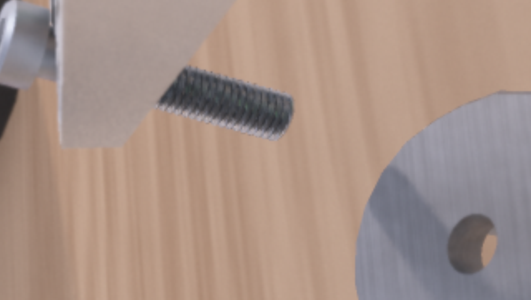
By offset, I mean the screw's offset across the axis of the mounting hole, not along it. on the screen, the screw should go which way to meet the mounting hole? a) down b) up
a

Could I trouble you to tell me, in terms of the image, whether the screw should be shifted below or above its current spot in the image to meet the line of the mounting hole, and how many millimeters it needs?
Below, 10 mm

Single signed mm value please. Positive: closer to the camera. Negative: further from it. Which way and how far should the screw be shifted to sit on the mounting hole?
25

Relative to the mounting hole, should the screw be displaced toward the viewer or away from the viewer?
Toward the viewer

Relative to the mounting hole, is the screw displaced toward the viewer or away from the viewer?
Away from the viewer

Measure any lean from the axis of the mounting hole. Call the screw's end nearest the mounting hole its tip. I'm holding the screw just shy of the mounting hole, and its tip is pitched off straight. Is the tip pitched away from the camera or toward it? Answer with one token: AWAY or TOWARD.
TOWARD

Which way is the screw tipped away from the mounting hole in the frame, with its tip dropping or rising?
dropping

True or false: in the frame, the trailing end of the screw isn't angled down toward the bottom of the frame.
True
